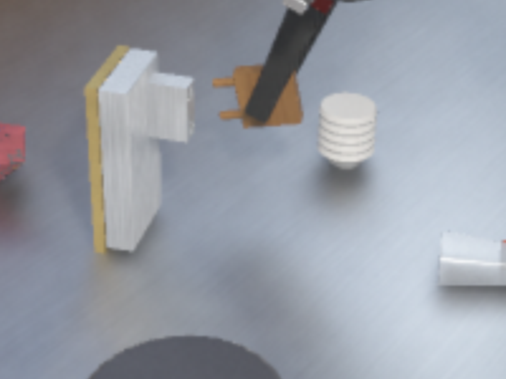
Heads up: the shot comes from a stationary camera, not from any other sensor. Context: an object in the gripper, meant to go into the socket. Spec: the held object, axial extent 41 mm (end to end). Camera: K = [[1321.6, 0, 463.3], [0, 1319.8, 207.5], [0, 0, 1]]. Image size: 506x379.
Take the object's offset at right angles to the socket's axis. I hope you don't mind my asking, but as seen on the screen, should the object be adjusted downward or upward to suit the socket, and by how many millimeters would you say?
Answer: Downward, 7 mm
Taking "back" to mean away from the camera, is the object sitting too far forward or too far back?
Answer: too far back
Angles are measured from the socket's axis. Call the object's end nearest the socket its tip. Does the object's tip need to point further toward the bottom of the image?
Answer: No
